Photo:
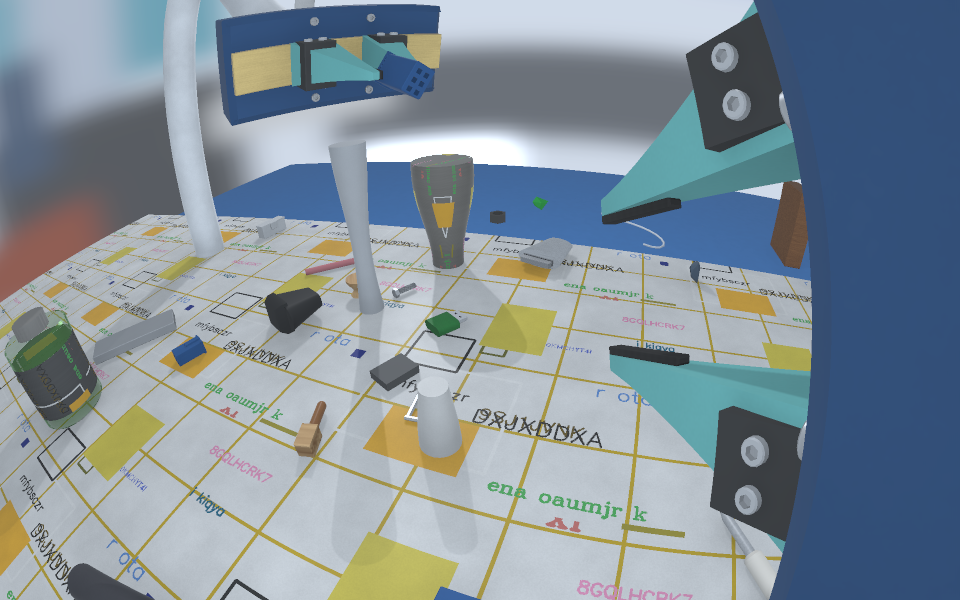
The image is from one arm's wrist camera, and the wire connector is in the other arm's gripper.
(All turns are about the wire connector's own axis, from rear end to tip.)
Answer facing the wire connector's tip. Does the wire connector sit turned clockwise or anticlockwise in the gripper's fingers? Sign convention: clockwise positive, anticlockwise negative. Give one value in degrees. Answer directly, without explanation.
31

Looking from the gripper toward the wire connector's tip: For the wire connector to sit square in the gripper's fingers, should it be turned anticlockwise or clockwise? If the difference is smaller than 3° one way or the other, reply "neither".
Clockwise

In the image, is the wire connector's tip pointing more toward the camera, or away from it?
Toward
